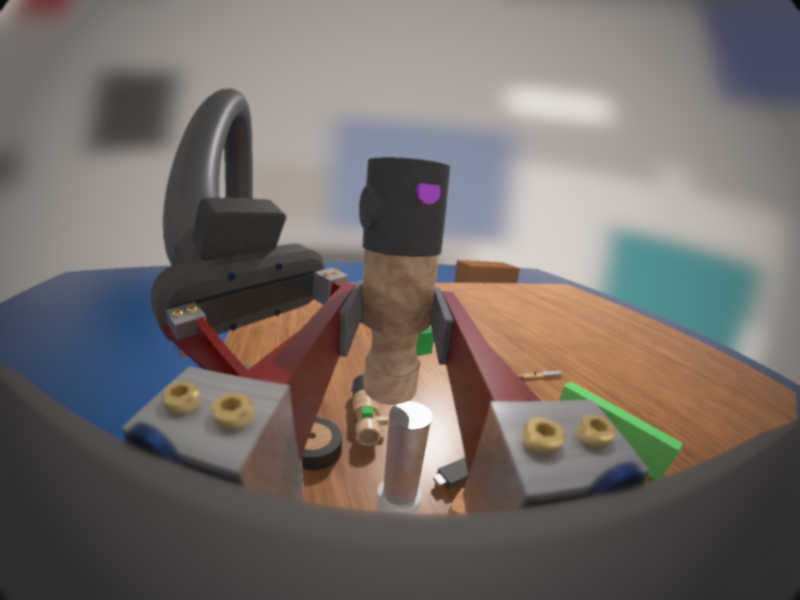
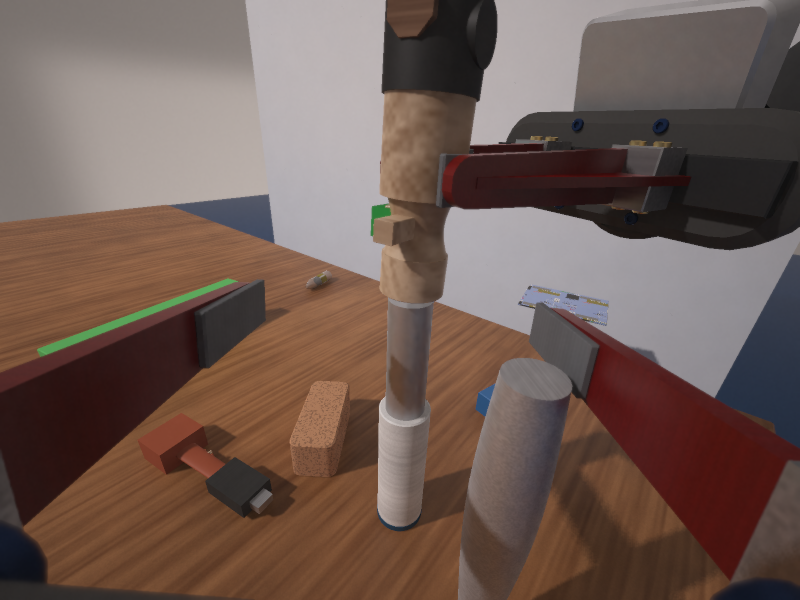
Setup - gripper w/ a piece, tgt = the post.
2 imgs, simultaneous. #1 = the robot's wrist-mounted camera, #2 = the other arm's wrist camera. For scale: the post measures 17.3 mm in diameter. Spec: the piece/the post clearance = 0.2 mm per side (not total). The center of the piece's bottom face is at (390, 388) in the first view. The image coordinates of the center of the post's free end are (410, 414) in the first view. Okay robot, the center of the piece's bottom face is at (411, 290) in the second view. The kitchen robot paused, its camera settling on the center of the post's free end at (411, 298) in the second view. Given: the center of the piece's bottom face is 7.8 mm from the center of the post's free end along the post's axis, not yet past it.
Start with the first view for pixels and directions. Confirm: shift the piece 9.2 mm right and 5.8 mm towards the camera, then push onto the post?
No. Swing the piece's top 3° away from the camera, pivoting on its bottom. Then make that move, and guide it straight on.

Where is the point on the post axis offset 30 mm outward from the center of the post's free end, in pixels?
(418, 349)

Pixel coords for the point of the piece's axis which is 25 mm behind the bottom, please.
(394, 334)

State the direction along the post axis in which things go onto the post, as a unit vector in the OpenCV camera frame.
[-0.08, 0.95, 0.29]

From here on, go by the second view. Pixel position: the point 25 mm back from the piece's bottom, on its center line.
(418, 216)

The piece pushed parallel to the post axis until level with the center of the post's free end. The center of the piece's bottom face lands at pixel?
(410, 311)

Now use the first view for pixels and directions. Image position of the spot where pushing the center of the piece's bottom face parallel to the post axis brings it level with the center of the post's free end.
(389, 404)

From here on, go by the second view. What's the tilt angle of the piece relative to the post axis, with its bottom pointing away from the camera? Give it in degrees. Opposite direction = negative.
-2

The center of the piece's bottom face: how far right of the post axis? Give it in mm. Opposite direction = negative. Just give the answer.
-0.1

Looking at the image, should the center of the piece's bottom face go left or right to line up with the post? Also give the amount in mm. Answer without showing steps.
0.1 mm right

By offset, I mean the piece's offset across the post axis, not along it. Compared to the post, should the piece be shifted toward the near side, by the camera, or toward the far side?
Toward the far side, 10.9 mm.

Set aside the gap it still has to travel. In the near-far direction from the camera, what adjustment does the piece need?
Move it farther from the camera.
